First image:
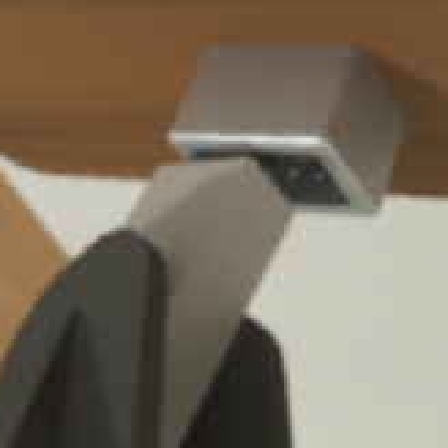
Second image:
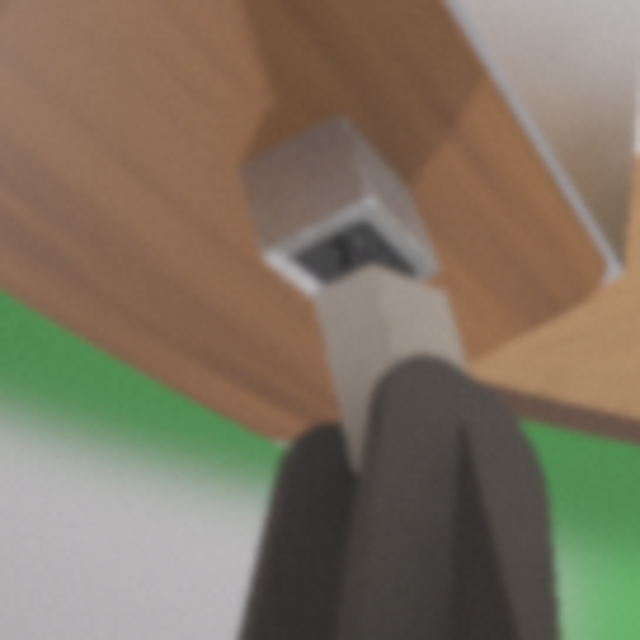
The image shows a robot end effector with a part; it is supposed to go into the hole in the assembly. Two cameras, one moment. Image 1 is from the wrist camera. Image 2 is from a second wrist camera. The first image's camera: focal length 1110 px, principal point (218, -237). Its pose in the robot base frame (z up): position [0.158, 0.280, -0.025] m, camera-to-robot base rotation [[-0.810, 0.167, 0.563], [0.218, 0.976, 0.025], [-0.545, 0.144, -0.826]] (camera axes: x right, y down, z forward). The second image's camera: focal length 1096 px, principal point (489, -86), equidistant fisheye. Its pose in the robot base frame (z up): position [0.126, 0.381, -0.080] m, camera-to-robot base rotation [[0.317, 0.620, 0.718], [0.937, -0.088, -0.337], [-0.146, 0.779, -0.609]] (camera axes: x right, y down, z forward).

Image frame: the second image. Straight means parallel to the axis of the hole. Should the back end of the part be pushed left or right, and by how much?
Right, 5.7°

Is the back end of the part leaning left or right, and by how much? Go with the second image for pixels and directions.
Left, 5.7°

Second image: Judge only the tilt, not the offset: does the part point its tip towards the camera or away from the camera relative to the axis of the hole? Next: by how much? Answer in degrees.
5.7° towards

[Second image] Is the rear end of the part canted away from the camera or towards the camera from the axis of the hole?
away

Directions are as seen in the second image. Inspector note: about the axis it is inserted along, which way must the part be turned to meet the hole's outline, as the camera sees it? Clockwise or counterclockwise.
clockwise

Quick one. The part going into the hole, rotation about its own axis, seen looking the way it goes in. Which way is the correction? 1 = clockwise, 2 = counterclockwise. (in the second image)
1

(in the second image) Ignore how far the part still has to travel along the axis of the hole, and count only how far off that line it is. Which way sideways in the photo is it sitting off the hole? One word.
right

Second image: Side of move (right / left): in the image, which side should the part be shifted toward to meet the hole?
Left

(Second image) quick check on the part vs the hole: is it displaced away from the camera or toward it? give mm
away from the camera, 4.9 mm

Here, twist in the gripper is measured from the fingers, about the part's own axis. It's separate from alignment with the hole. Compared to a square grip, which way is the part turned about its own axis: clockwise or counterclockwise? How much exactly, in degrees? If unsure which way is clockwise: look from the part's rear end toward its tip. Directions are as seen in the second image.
8.0° clockwise
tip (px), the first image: (226, 187)
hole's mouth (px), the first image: (269, 177)
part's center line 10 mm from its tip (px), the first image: (180, 268)
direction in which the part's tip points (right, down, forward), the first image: [0.46, -0.55, 0.70]
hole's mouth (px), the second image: (357, 266)
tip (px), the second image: (380, 292)
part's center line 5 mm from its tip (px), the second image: (391, 333)
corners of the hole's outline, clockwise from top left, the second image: (286, 257), (364, 217), (421, 273), (350, 309)
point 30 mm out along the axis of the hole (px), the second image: (454, 516)
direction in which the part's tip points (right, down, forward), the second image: [-0.28, -0.71, 0.64]
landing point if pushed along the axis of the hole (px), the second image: (377, 282)
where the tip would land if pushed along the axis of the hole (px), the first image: (230, 176)
